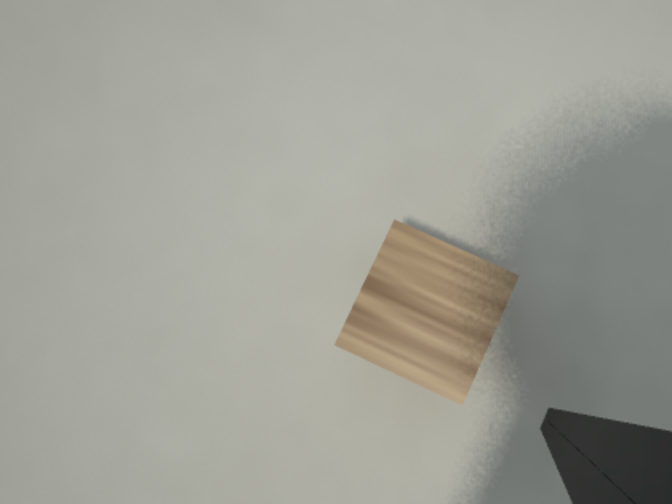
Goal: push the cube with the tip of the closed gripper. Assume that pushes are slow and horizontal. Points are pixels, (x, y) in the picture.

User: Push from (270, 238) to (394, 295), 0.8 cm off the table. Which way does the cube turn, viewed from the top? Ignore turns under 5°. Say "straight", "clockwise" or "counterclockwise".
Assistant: straight
